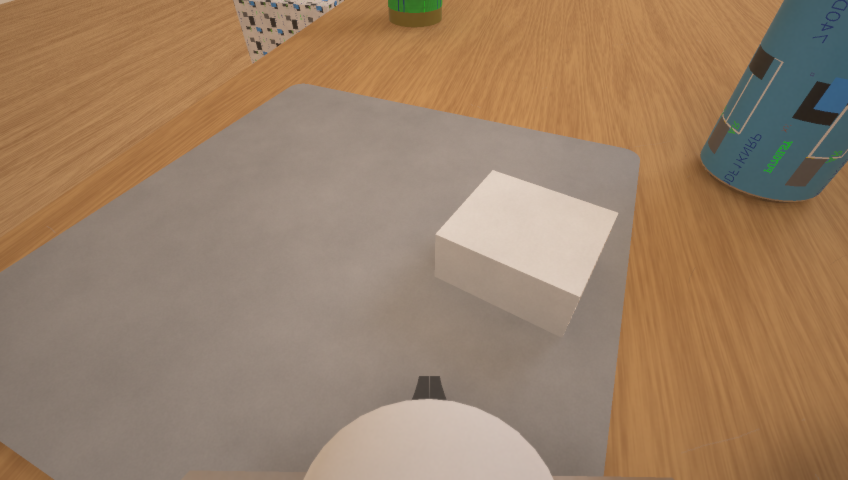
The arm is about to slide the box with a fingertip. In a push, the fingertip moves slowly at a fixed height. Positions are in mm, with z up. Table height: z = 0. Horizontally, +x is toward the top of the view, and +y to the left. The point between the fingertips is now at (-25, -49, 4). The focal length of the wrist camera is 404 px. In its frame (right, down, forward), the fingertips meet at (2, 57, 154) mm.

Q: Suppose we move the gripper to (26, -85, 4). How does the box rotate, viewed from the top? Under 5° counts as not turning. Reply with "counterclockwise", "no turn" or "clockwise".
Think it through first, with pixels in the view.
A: The push goes from (429, 389) to (503, 284).
In the view, it goes mostly up.
The center of mass is at (524, 245). Projected to the push's height, it's at (520, 260).
The push's line passes through the center of mass.
Pushing up, through the center of mass, slides it with almost no turn.
Answer: no turn
